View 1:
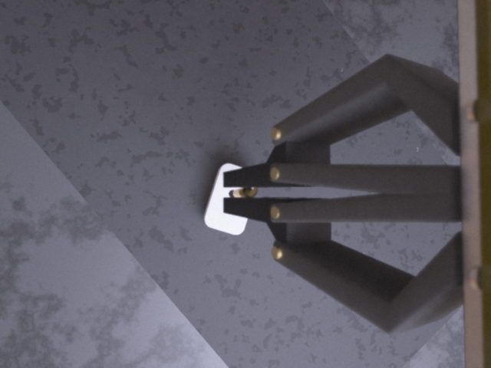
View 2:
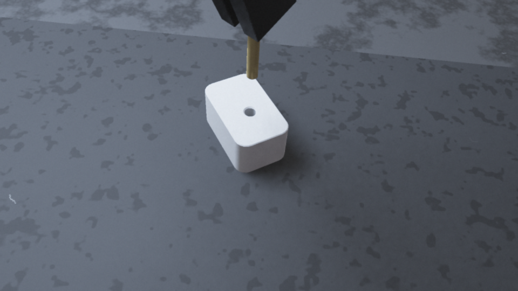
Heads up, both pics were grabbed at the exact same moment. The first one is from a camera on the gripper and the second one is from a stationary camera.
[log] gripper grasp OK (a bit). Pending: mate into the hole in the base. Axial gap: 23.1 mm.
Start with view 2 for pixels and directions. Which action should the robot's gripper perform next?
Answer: It's lined up and straight, so push it straight in.
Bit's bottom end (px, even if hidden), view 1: [237, 193]
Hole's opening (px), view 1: [232, 193]
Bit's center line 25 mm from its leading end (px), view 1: [243, 192]
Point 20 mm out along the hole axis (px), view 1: [236, 193]
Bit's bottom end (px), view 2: [252, 76]
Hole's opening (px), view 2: [250, 111]
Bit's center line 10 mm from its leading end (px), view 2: [252, 59]
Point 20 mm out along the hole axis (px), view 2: [251, 81]
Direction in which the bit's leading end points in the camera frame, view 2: [-0.05, 0.62, 0.78]
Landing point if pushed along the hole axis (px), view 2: [250, 111]
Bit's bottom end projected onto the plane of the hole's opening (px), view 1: [232, 193]

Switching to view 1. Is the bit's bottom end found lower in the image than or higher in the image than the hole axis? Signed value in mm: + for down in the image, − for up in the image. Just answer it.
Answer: 0.0
